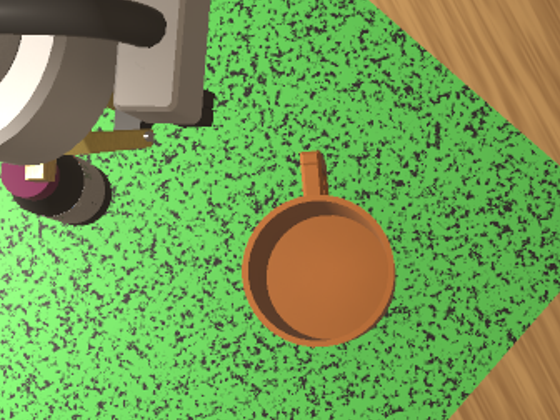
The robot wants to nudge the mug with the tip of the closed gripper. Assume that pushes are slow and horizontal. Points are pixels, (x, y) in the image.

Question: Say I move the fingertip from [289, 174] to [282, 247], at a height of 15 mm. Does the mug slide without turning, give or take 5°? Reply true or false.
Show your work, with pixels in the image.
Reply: In the image, it goes mostly down.
The center of mass is at [324, 265].
The push's line passes left of the center of mass.
Pushing down, left of the center of mass, turns it counterclockwise.
Answer: false
